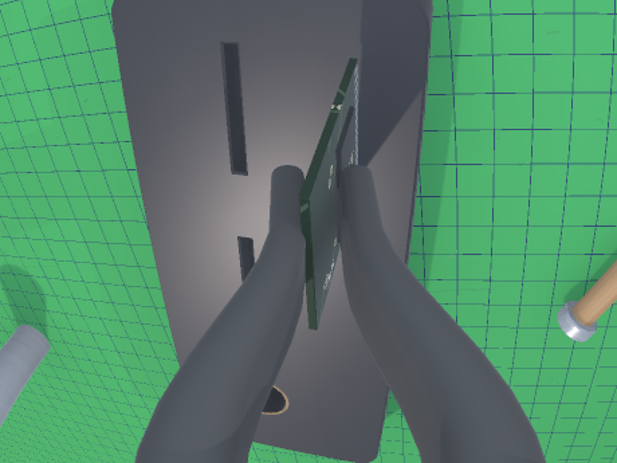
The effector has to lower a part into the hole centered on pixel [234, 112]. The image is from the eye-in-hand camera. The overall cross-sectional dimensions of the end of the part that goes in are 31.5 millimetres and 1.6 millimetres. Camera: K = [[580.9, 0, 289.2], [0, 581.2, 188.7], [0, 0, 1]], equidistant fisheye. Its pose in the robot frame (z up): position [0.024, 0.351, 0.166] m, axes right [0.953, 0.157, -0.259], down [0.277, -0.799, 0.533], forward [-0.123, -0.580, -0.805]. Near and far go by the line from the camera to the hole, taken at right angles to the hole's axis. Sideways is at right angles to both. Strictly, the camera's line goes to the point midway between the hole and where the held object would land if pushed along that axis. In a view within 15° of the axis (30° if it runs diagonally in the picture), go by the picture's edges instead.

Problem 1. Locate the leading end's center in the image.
(354, 122)
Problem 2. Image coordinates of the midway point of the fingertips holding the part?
(320, 192)
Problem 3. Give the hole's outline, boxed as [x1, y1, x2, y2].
[222, 44, 245, 173]
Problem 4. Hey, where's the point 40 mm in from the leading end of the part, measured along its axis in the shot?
(313, 257)
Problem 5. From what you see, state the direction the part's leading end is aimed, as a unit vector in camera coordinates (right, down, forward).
[0.25, -0.64, 0.73]
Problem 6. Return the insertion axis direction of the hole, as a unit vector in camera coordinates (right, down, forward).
[0.26, -0.53, 0.81]
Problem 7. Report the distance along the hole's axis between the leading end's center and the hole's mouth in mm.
2.9 mm
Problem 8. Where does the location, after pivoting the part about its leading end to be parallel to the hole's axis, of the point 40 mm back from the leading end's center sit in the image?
(312, 233)
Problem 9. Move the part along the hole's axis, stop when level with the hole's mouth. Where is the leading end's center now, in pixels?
(356, 117)
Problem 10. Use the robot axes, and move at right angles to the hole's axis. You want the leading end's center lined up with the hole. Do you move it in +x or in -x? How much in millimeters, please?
-x, 27.7 mm
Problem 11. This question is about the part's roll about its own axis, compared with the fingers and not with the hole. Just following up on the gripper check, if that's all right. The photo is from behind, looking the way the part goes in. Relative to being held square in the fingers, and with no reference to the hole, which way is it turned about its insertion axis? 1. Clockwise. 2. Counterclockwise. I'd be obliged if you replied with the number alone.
2
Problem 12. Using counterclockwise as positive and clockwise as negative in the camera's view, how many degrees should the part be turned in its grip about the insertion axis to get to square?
-4°
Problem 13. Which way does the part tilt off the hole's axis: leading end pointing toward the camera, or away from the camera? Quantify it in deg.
Toward, 6°
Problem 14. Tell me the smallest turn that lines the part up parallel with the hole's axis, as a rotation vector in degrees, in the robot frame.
[-7, -2, 0]
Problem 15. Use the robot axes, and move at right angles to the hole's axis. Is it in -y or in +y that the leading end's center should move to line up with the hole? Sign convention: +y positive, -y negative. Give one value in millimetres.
-7.0
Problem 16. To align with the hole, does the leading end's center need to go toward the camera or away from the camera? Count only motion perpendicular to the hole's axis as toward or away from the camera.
Away
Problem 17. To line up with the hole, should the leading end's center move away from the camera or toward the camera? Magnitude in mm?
Away, 15.1 mm
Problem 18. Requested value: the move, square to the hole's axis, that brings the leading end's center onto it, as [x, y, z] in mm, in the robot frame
[-27.7, -7.0, 0.0]
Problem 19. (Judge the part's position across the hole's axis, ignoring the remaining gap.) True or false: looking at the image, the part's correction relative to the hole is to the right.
False
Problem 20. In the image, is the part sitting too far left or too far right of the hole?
Right
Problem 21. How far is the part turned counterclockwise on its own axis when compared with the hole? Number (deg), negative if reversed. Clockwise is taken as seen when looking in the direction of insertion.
1
